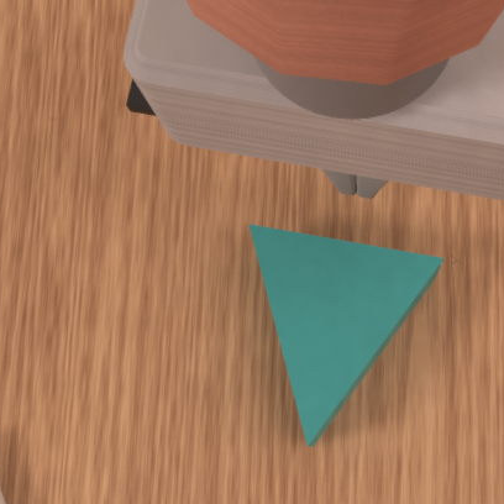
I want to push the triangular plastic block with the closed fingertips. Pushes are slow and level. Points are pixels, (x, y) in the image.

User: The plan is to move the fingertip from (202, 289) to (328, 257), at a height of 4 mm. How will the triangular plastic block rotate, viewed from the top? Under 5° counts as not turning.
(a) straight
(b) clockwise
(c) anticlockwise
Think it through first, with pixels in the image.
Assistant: In the image, it goes mostly right.
The center of mass is at (335, 315). Projected to the push's height, it's at (336, 320).
The push's line passes above the center of mass.
Pushing right, above the center of mass, turns it clockwise.
Answer: b
